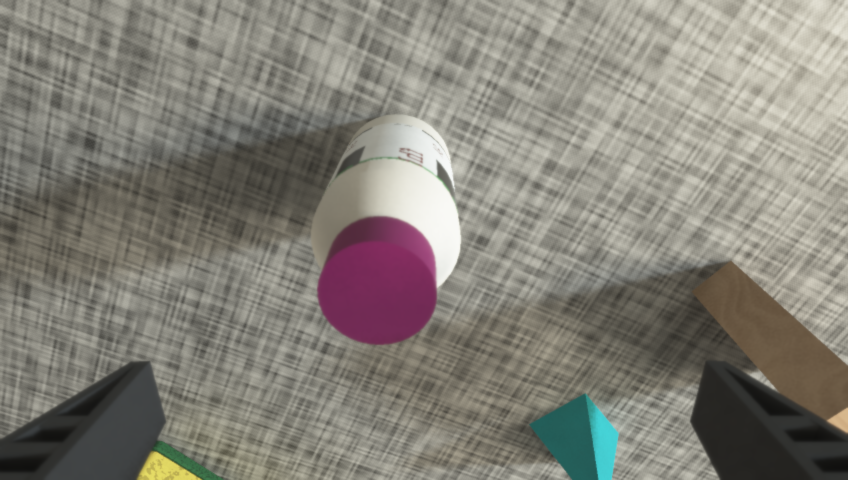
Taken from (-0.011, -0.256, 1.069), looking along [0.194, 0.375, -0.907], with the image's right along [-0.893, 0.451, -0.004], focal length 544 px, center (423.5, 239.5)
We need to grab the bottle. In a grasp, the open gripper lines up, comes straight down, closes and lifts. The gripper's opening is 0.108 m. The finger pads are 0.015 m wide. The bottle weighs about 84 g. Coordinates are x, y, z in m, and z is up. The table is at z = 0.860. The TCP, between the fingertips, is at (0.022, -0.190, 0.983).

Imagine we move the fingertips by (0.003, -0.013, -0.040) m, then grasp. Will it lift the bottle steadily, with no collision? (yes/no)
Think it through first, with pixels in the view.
Open fingertips: (185, 256) and (601, 255)
Their height above the table: 0.083 m
Way in: clear.
The fingers overlap it by 0.017 m from their tips.
Width at the pads: 0.028 m
Once gripped, the pads press on it head-on.
Weight: about 84 g
Center of mass: (391, 207), 0.002 m horizontally from the middle of where it's gripped
The pads can hold that.
Answer: yes

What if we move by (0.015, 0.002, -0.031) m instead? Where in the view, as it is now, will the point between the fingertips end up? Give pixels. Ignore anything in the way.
(378, 338)

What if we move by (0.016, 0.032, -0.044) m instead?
(427, 385)

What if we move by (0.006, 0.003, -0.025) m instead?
(411, 339)

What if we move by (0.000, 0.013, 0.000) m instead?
(454, 435)

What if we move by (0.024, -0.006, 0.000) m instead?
(310, 412)

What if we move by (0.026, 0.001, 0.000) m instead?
(318, 439)

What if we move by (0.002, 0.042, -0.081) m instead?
(473, 325)
